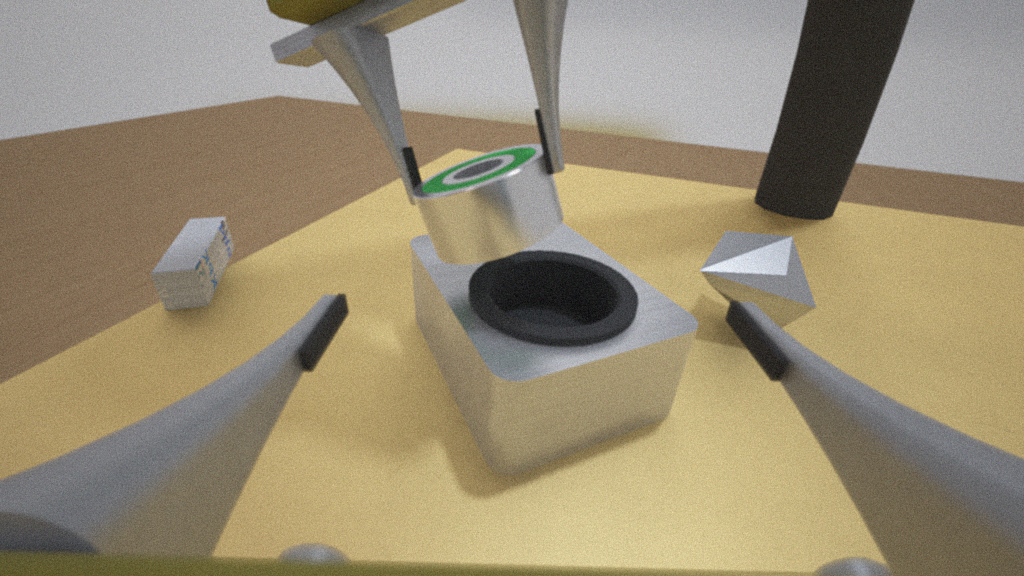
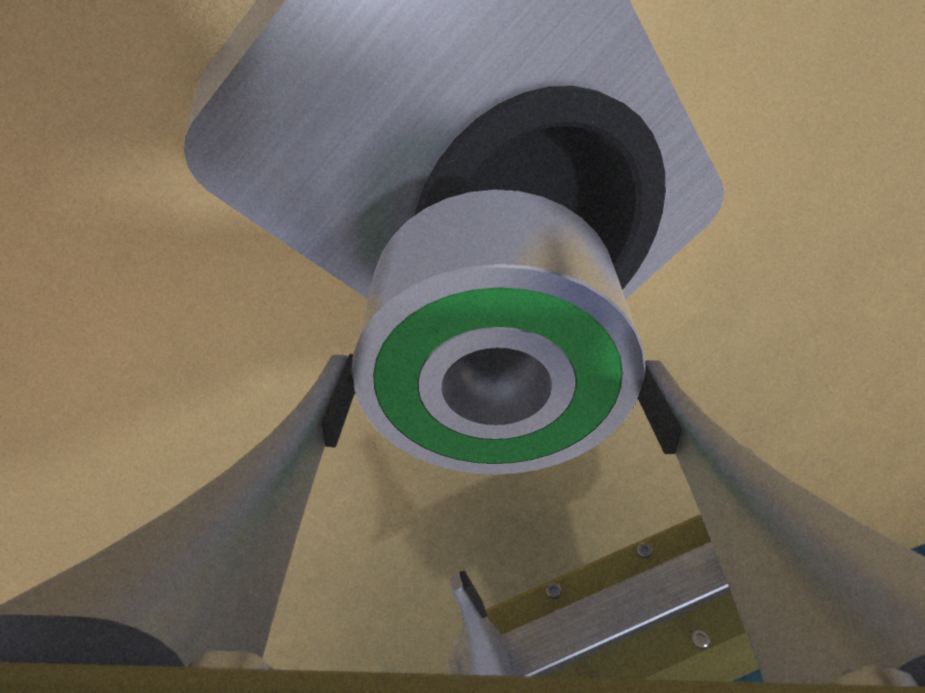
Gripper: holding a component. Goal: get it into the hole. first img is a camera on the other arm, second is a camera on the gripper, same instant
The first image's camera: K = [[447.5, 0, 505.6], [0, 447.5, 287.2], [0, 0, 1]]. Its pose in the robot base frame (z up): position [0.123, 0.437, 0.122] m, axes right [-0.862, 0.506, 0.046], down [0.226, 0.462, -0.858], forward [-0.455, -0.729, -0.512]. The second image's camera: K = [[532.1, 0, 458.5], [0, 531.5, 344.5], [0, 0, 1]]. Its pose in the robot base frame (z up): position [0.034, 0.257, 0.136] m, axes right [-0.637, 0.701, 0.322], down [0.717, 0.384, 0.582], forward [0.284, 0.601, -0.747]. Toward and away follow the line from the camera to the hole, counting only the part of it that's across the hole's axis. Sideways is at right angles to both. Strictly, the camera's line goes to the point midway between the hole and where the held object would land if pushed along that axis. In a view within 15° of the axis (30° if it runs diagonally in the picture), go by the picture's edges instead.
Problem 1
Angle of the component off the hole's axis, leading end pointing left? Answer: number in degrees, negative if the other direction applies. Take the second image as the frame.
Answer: -18
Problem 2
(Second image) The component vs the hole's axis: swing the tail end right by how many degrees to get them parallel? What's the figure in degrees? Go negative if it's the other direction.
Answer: +18
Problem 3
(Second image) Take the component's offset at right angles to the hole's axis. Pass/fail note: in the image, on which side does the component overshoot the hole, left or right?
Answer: Left
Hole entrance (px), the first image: [552, 287]
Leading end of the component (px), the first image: [499, 231]
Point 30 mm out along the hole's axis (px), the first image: [562, 205]
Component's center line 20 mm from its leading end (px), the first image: [480, 174]
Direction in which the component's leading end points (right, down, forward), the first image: [0.30, 0.84, 0.44]
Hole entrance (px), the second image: [546, 236]
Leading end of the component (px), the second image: [492, 303]
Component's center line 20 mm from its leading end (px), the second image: [496, 380]
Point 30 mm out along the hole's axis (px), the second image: [622, 309]
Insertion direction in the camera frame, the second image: [-0.32, -0.58, 0.75]
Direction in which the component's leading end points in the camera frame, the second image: [0.02, -0.65, 0.76]
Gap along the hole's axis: 18.4 mm
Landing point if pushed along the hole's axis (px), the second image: [460, 257]
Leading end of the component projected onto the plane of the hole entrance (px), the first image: [497, 279]
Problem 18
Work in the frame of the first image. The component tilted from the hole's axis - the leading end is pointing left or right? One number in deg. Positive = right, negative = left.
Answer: +20
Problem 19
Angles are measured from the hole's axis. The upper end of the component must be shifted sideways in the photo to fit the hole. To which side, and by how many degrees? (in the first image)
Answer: Right, 20°
